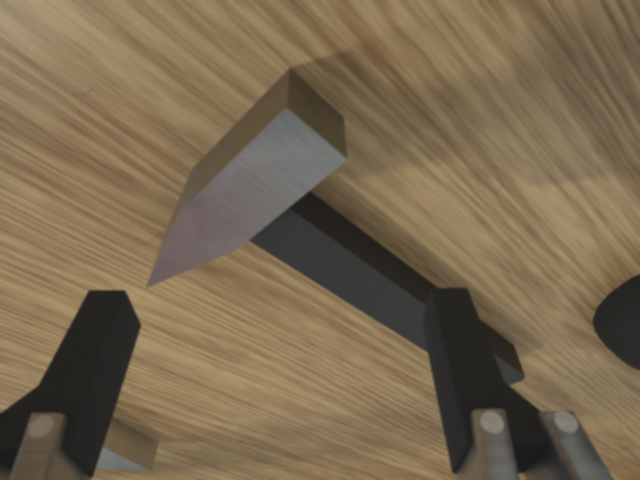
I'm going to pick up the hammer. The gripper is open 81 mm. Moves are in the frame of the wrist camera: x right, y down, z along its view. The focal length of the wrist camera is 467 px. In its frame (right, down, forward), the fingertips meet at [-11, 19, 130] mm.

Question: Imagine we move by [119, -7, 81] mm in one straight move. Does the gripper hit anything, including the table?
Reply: Yes.
